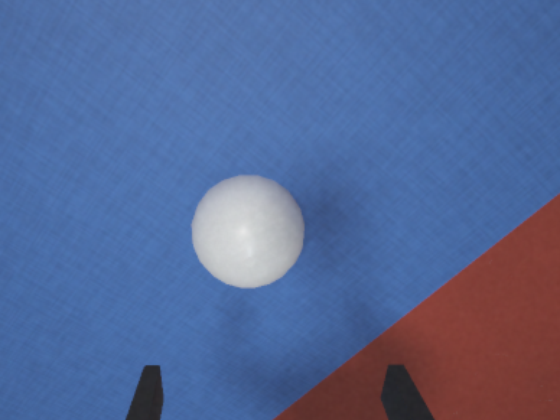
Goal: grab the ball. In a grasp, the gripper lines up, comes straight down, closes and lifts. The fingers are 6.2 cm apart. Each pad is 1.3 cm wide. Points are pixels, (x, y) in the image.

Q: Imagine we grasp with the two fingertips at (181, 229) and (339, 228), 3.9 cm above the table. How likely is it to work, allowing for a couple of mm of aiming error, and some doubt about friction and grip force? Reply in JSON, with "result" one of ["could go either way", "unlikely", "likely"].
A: {"result": "could go either way"}
